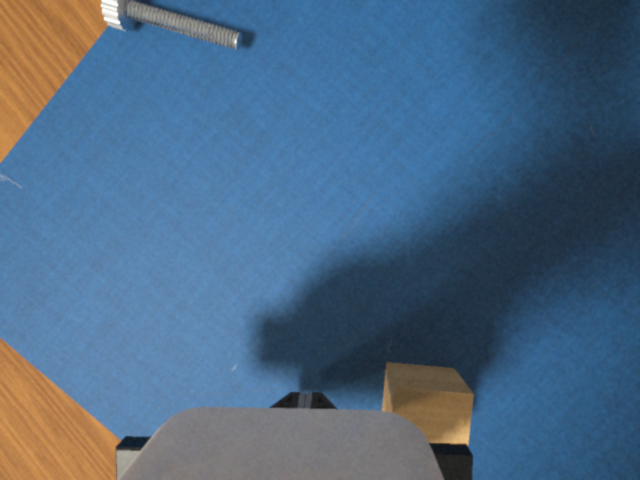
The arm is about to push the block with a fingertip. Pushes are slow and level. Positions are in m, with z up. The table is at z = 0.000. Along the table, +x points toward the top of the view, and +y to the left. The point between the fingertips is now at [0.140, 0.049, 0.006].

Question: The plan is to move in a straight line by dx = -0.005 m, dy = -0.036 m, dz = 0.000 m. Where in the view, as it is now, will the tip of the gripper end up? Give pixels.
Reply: [407, 413]

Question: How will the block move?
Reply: It slides, and turns counterclockwise by about 15° (seen from above).

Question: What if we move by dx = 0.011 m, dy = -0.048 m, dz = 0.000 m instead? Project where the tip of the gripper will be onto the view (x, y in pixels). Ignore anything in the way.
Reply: [441, 368]

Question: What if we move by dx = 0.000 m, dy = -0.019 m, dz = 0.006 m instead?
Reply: [359, 406]
